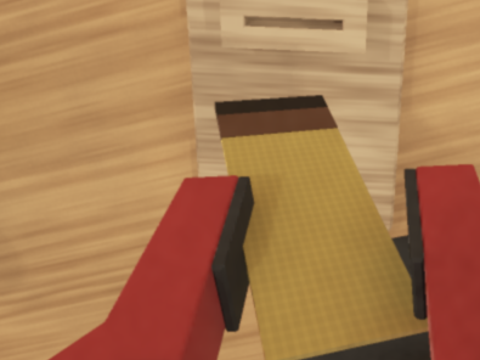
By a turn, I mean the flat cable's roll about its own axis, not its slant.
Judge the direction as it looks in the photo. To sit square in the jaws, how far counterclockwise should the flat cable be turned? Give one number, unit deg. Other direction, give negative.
13.3
